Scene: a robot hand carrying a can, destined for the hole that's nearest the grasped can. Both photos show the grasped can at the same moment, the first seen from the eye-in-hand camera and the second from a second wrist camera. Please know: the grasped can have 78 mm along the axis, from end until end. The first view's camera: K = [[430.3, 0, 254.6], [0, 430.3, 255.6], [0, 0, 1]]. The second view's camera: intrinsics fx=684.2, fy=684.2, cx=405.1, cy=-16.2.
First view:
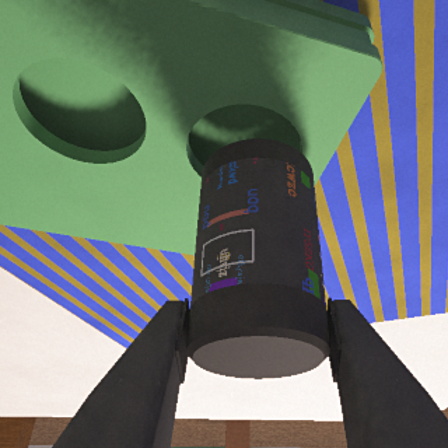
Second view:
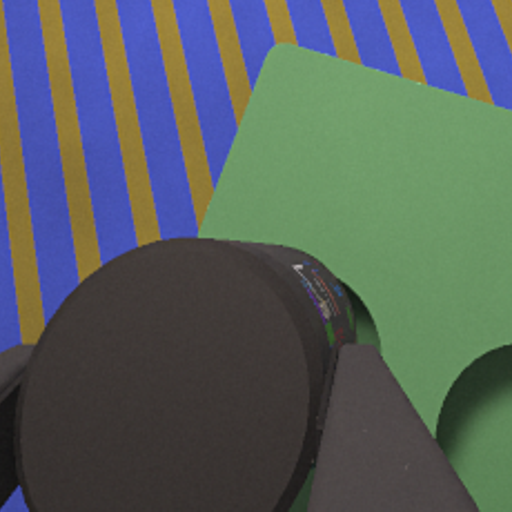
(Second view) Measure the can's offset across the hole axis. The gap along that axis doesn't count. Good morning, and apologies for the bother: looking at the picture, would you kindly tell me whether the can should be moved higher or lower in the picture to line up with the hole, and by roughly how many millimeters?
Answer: Lower, by 6.4 mm

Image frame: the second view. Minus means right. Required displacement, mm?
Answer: -5.3 mm

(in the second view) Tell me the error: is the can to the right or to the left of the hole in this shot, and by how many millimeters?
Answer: To the left, 5.3 millimeters

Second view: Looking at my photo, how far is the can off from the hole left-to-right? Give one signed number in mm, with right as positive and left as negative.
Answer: -5.3 mm

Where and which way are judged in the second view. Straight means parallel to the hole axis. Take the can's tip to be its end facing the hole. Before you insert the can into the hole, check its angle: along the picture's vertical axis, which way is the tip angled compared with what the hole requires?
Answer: Down

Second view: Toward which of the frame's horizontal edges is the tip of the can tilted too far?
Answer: Toward the bottom edge
